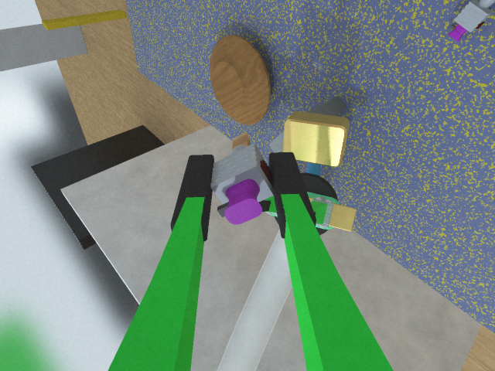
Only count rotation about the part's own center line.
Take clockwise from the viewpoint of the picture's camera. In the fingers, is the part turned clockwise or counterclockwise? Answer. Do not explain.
Counterclockwise
